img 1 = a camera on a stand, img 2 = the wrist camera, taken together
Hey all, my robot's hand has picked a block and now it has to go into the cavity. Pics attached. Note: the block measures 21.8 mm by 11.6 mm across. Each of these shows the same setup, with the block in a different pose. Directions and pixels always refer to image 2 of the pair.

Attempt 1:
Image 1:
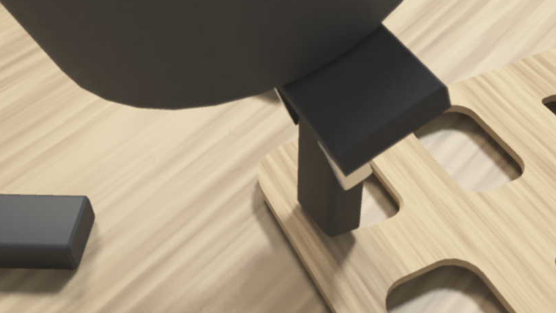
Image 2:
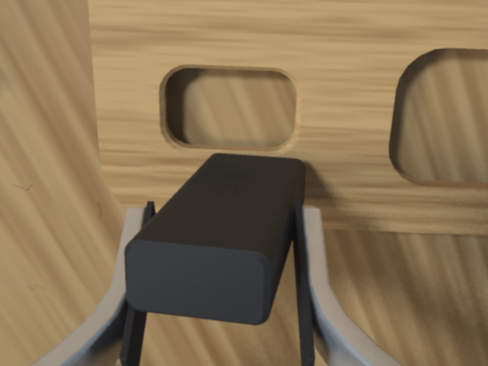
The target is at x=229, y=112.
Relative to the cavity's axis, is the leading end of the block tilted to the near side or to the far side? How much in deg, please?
far side, 6°

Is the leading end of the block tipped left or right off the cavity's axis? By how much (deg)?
right, 10°

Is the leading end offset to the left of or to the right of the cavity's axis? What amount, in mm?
right, 7.5 mm

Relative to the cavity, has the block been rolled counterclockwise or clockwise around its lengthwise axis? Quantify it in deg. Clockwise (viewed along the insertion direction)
counterclockwise, 2°

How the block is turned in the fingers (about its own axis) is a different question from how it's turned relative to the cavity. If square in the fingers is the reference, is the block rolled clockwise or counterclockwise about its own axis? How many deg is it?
clockwise, 1°

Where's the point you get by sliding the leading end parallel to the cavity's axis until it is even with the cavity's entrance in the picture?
x=256, y=175

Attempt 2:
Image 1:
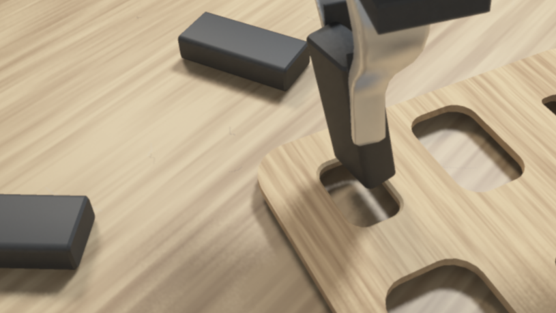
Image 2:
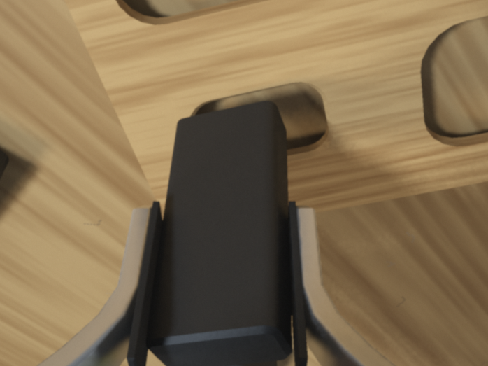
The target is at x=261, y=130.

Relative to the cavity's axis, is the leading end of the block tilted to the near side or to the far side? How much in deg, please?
near side, 10°

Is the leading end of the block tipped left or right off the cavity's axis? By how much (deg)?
right, 2°

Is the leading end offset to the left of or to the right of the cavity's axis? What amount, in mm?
left, 6.4 mm

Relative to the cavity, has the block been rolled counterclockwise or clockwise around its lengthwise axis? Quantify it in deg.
counterclockwise, 4°

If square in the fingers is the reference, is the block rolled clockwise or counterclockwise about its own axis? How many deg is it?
counterclockwise, 18°

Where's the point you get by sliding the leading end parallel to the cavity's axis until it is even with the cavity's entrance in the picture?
x=232, y=116
